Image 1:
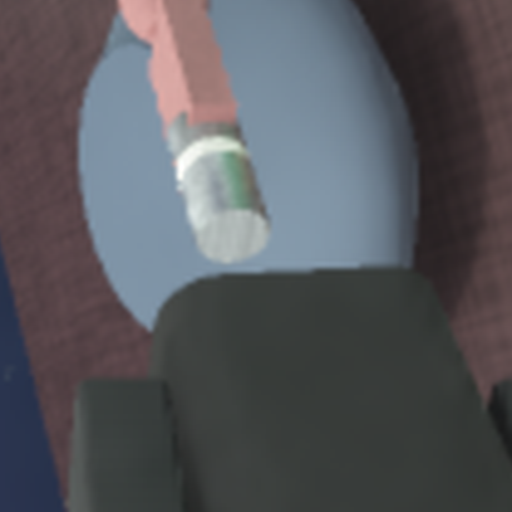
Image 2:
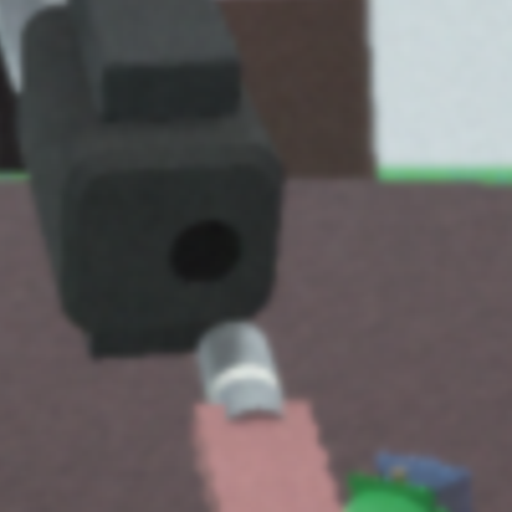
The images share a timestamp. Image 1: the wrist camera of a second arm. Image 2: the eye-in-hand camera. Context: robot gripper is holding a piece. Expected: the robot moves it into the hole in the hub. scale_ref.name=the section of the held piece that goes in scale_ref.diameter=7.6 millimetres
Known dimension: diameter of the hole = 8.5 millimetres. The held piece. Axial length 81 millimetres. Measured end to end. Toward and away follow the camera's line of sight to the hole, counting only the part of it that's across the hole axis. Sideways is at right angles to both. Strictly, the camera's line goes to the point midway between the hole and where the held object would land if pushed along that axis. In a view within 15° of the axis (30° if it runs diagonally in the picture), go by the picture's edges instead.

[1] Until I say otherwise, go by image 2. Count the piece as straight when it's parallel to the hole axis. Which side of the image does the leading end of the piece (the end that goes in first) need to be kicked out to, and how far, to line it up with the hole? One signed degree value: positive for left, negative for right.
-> 3°
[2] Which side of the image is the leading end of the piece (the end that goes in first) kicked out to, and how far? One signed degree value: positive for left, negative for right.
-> -3°
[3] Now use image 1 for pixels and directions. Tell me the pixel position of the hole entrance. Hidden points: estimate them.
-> (285, 398)
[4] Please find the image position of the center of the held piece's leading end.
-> (233, 236)
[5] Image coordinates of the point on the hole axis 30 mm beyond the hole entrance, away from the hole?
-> (219, 196)
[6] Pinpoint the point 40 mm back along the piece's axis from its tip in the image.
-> (165, 1)
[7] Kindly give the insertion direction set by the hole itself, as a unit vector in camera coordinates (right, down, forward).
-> [0.08, 0.64, -0.77]
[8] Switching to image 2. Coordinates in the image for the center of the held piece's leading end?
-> (232, 350)
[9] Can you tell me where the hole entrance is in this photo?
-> (206, 254)
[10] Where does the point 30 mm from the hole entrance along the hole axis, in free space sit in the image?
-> (260, 395)
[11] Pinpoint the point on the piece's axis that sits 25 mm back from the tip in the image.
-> (267, 488)
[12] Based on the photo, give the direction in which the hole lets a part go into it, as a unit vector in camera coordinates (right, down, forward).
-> [-0.11, -0.62, 0.78]
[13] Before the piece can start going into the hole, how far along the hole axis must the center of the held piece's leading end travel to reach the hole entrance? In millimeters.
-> 22 mm
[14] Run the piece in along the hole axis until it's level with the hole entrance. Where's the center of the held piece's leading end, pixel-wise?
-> (194, 252)
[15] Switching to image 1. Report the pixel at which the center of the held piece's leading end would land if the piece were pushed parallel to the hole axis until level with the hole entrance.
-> (283, 387)
